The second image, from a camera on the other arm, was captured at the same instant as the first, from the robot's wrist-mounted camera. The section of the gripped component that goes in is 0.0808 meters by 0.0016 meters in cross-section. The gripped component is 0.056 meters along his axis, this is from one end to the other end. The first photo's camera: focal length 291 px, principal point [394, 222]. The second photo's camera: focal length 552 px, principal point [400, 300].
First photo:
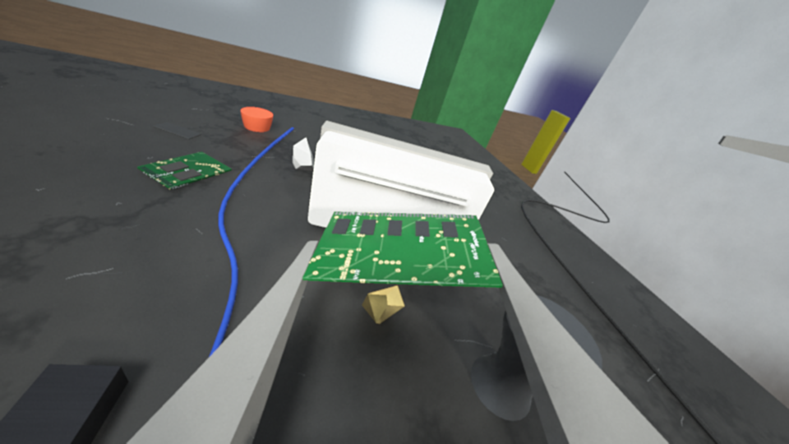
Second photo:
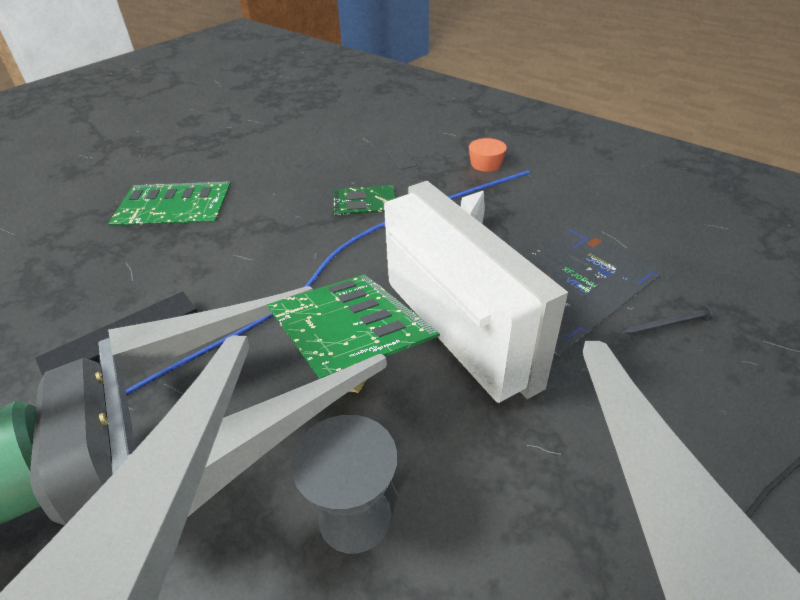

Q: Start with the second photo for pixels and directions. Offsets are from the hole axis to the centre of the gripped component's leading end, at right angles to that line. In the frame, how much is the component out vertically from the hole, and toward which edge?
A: 6.7 mm, toward the bottom edge

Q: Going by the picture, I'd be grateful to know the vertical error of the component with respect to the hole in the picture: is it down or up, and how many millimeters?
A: Down, 6.7 mm

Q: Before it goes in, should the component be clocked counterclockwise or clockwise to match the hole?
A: clockwise

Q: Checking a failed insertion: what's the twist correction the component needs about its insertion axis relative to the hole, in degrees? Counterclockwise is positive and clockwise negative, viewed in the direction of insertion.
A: -15°

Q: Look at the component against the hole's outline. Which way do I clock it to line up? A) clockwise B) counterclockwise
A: A

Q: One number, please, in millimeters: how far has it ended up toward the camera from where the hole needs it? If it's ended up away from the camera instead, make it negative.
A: -3.6 mm

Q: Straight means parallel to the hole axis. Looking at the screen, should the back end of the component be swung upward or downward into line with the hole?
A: downward

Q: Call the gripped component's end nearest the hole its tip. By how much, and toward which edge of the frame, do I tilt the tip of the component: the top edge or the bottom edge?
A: 4° toward the top edge
